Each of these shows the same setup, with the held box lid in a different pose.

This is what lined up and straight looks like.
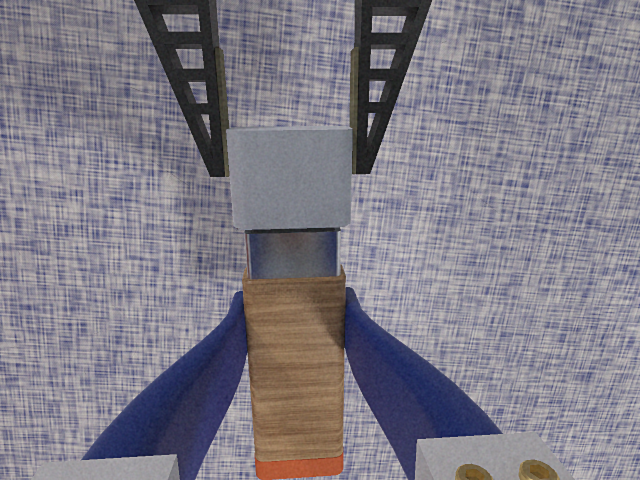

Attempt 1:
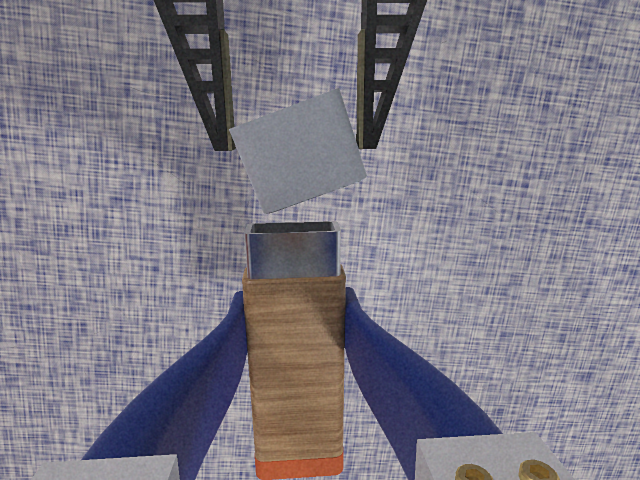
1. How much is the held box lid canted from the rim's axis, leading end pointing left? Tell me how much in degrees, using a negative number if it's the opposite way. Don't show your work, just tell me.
-19

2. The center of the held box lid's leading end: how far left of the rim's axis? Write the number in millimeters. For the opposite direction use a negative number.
-6.7

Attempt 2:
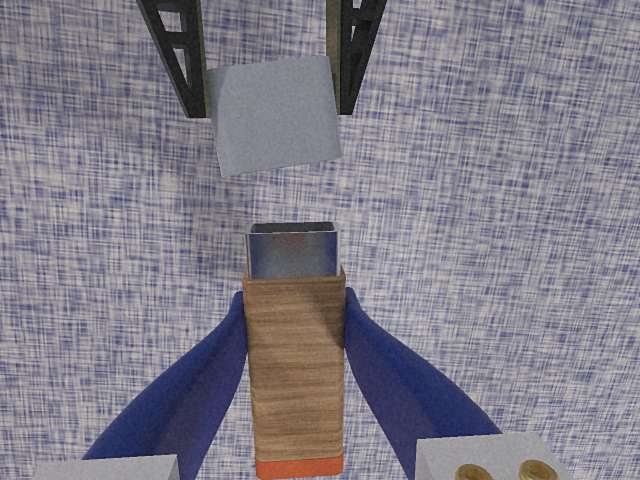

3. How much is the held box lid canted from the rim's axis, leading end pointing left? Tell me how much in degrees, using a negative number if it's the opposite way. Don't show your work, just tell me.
-8

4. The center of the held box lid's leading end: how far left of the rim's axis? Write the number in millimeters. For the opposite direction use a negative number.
2.4

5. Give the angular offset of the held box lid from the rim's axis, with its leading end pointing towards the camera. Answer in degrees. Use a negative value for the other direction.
8

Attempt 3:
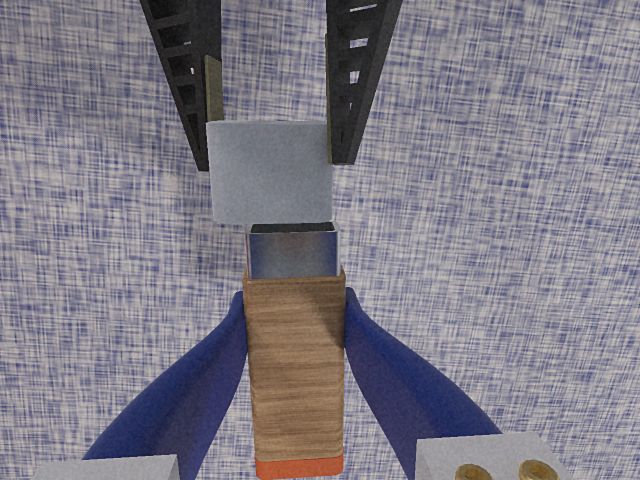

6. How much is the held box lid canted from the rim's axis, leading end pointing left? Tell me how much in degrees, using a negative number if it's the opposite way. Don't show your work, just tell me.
1

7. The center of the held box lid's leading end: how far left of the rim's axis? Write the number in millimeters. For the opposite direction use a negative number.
5.3

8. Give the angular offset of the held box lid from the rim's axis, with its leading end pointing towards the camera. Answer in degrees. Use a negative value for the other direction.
0

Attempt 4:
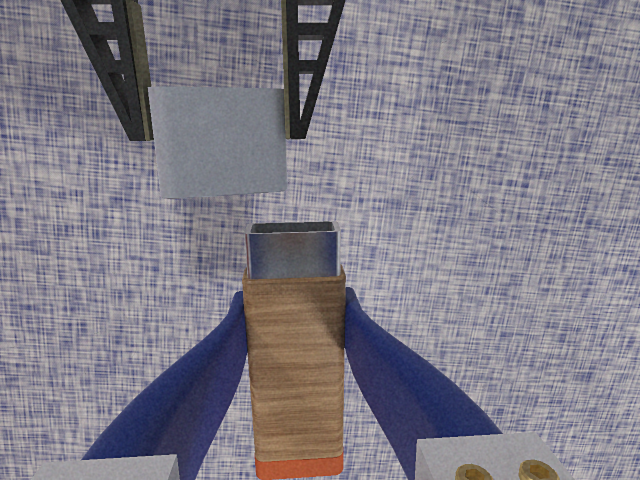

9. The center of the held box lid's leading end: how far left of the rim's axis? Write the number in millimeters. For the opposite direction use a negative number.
18.2

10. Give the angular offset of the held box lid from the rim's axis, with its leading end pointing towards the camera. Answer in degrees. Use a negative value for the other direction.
3

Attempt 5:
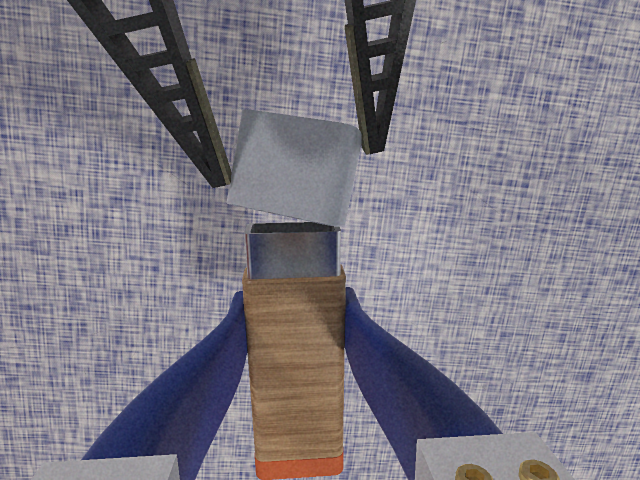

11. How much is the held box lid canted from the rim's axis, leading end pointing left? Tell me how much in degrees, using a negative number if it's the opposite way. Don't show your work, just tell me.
12

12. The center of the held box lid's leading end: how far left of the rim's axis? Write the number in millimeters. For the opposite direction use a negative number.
1.8

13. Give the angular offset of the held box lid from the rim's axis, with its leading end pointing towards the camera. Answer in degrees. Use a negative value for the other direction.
12

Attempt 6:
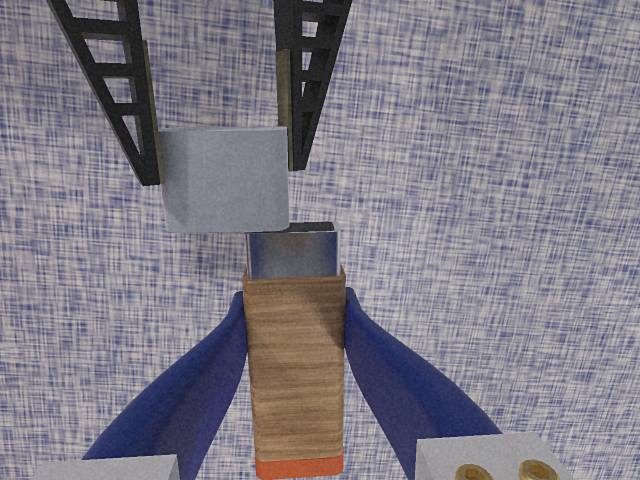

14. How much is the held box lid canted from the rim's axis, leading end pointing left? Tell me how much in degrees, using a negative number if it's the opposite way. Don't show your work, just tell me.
0

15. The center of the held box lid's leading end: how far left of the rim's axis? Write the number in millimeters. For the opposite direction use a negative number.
17.4

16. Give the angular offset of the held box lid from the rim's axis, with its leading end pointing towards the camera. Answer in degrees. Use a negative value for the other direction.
0

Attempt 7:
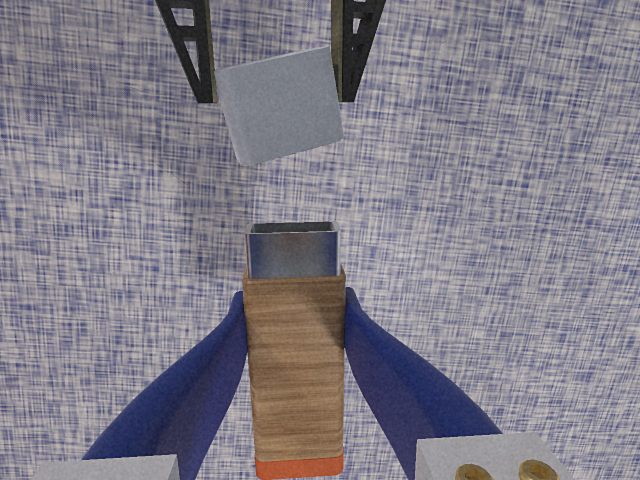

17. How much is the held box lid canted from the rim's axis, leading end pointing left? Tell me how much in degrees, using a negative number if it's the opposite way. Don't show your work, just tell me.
-11

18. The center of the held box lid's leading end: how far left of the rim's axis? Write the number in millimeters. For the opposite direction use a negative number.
0.1

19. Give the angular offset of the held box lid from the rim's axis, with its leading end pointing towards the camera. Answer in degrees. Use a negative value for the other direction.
-8
